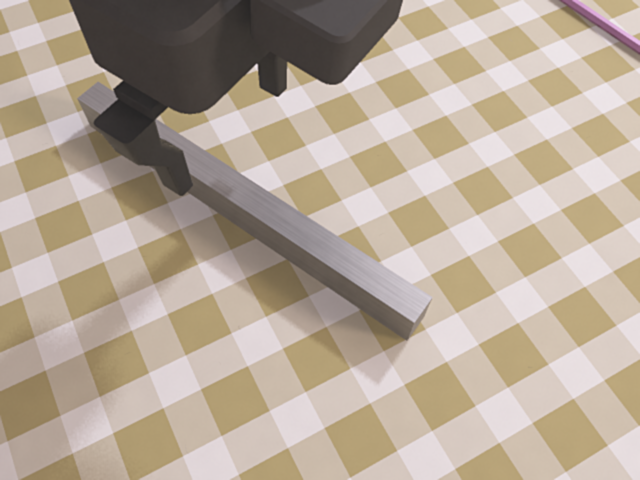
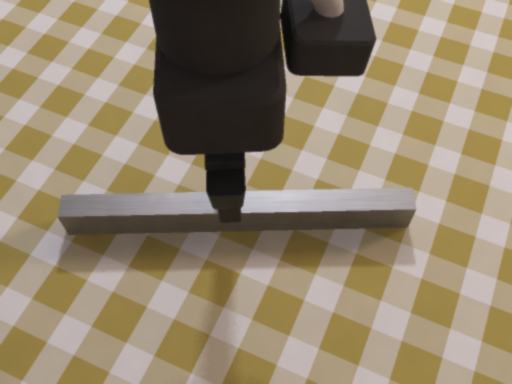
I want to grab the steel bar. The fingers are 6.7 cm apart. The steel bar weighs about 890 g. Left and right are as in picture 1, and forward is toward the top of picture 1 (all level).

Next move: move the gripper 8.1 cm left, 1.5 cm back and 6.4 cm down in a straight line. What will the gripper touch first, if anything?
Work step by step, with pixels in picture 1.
Path of the gripper's tip: [227, 133] to [98, 222]
Height above the table: 7.0 cm to 0.6 cm
After 7.2 cm, a finger hits the steel bar at [167, 151].
Answer: The steel bar
